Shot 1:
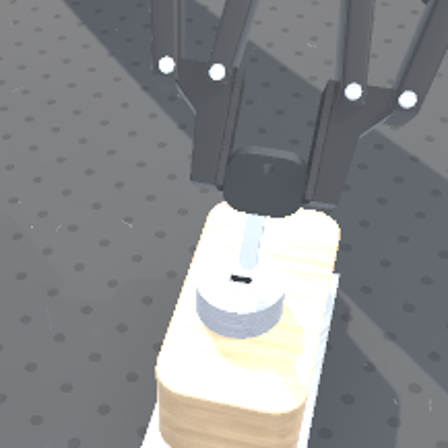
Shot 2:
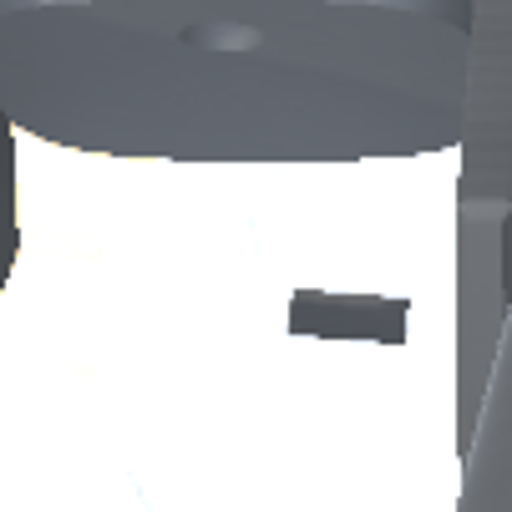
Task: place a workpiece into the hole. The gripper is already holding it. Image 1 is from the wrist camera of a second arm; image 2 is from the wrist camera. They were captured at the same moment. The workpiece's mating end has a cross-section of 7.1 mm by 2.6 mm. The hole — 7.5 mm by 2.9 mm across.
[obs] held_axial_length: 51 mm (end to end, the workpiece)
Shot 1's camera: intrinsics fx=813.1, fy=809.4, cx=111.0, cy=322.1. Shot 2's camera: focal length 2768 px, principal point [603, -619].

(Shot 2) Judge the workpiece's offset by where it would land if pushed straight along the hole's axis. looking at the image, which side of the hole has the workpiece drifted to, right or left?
left
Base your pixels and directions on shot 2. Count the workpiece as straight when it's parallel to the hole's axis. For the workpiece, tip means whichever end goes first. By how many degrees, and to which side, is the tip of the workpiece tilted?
4.3° to the right
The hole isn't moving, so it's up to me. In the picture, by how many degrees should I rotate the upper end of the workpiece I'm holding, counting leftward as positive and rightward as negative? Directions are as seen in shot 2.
-4.3°
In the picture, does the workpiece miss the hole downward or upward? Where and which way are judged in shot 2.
It misses upward in the picture.
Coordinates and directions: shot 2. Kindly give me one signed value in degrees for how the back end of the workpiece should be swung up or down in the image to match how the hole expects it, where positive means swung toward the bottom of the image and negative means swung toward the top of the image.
+1.8°
